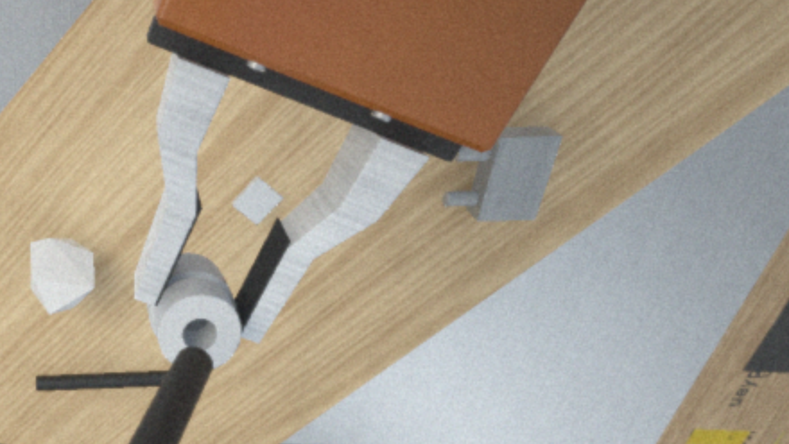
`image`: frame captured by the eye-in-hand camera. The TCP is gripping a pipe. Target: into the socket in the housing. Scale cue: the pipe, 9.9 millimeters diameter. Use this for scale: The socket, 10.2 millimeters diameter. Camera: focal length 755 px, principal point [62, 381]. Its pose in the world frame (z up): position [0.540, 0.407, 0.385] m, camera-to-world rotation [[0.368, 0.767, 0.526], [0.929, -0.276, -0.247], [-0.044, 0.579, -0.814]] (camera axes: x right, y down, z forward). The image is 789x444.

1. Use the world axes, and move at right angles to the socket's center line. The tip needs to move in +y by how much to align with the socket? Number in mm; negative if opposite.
+3.6

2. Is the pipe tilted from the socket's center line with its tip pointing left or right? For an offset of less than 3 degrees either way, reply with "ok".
Right

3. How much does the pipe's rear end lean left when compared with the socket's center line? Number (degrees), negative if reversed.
+21
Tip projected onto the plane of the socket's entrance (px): [184, 327]
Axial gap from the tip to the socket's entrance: 26.5 mm
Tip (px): [194, 363]
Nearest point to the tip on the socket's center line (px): [211, 370]

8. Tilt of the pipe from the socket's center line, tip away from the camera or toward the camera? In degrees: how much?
Toward, 1 degree
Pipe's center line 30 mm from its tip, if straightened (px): [209, 415]

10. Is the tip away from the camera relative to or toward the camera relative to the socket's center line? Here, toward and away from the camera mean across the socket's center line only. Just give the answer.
Toward

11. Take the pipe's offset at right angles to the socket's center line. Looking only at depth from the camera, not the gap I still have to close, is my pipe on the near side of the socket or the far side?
It's on the near side.

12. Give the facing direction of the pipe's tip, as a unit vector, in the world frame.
[0.17, 0.29, -0.94]

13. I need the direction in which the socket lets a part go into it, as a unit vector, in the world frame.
[0.18, -0.07, -0.98]
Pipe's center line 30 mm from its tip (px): [162, 426]
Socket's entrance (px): [199, 334]
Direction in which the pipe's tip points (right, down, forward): [0.37, -0.50, 0.78]

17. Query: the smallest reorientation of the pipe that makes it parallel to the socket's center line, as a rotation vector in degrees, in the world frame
[-21, 0, -4]
